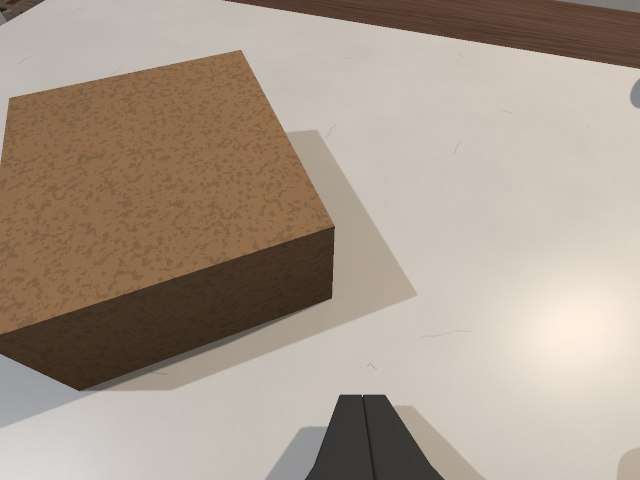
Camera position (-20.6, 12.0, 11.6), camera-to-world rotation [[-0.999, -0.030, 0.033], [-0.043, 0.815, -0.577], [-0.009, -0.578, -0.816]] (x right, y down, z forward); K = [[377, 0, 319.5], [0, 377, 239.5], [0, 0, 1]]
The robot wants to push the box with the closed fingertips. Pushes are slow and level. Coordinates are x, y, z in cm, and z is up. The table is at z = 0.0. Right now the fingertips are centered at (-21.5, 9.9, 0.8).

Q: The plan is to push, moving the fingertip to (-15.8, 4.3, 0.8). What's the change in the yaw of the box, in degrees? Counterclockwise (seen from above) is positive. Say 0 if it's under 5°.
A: 0

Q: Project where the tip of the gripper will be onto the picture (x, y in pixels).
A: (197, 236)
